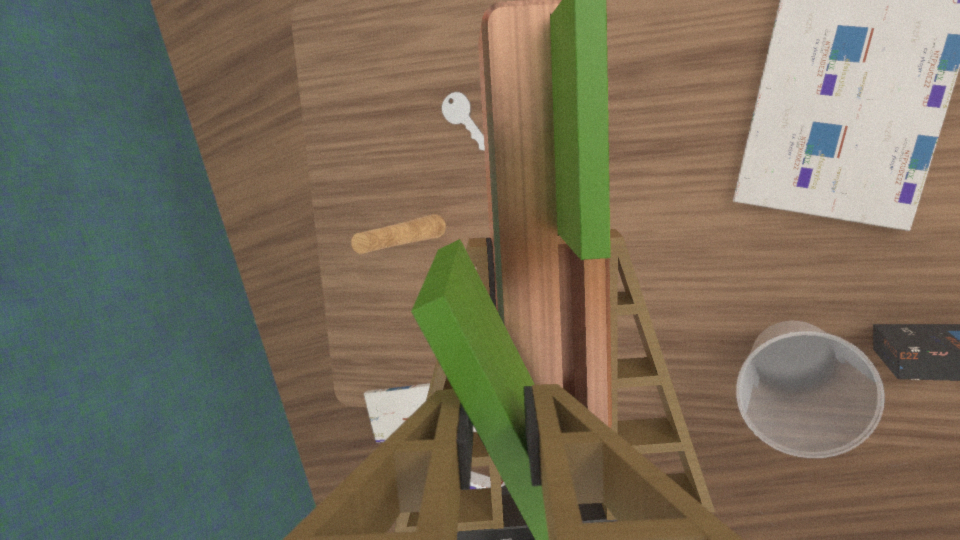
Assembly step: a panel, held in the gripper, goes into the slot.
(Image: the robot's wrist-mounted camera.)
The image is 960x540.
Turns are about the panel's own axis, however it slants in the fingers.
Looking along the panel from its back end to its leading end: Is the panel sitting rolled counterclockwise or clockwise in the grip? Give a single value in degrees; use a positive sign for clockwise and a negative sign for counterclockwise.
-23

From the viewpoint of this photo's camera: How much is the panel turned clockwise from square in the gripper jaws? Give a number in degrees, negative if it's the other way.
-23

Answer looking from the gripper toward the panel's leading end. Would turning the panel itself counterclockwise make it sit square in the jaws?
no

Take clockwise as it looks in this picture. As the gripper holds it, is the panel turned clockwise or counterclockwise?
counterclockwise
